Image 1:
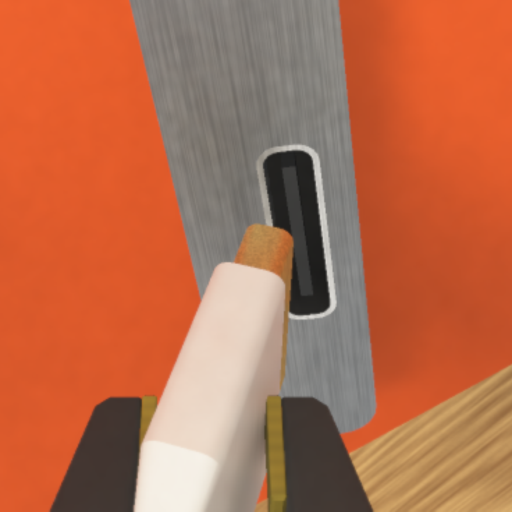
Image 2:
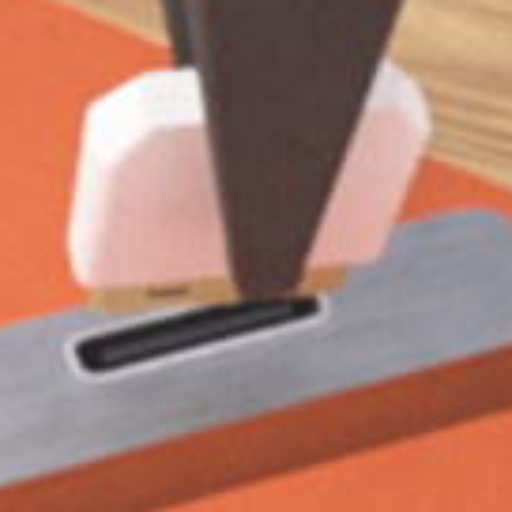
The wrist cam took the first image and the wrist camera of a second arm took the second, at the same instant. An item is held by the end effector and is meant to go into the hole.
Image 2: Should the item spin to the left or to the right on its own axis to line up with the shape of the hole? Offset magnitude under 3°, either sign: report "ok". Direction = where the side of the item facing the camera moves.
right
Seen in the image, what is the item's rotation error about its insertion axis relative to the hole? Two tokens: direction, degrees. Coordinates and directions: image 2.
clockwise 9.1
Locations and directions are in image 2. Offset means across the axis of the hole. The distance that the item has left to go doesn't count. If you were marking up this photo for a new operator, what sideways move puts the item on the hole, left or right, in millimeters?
Left, 2.1 mm
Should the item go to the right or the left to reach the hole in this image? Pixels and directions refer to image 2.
The left
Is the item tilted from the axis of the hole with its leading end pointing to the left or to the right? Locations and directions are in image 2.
left
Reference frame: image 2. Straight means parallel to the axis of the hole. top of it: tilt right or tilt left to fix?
left
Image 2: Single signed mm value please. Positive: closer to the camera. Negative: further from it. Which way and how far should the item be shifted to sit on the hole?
-4.9
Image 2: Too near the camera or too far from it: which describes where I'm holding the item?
Too near the camera.
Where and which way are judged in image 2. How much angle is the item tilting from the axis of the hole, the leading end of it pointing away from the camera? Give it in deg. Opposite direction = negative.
16.4
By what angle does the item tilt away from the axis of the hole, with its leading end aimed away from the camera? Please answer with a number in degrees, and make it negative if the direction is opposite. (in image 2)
16.4
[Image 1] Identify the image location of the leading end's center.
(267, 307)
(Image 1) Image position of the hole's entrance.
(298, 238)
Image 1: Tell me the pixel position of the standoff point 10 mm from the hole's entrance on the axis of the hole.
(303, 286)
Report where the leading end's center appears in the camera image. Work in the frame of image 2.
(215, 282)
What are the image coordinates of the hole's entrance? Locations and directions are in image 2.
(198, 328)
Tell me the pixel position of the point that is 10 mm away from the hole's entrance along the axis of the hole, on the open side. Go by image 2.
(199, 272)
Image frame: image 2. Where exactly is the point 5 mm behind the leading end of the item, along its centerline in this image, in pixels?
(221, 262)
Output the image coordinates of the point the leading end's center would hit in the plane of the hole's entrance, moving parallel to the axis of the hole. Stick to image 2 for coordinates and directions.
(214, 355)
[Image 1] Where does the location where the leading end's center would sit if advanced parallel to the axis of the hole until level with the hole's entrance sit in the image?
(263, 243)
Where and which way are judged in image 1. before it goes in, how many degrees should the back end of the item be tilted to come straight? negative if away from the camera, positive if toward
+2.0°
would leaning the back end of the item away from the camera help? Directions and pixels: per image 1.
no
